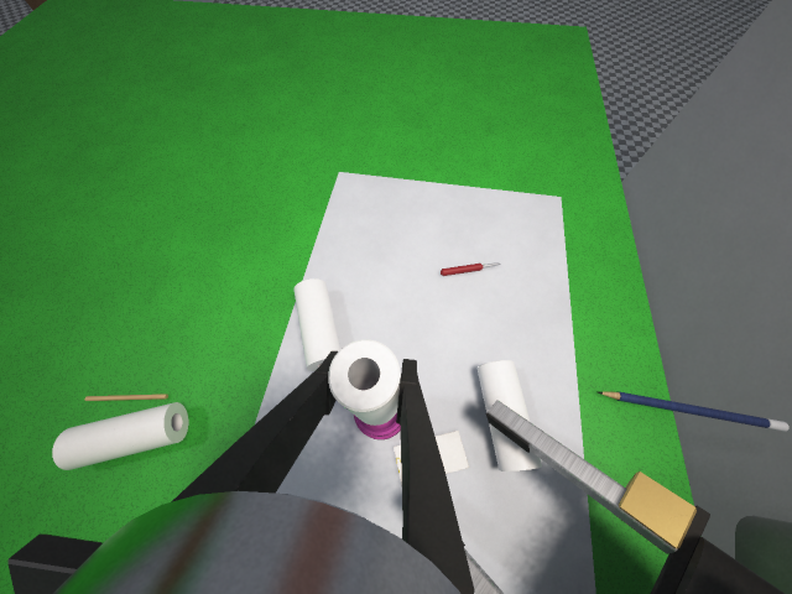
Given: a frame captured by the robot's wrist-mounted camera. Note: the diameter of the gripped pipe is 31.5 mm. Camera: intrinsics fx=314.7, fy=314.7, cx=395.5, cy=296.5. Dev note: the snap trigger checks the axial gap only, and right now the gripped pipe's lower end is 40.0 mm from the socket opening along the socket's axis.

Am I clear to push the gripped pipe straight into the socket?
Yes. It's lined up and straight, so guide it straight in.
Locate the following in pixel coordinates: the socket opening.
(379, 407)
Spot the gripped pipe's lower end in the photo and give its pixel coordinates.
(376, 399)
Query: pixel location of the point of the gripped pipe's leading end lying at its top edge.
(376, 375)
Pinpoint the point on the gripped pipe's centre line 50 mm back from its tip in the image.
(369, 386)
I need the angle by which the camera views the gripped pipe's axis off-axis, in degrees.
9°
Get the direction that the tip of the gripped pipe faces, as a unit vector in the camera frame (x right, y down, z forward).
[0.01, 0.44, 0.90]
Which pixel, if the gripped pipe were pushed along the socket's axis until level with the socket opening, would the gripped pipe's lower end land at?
(379, 407)
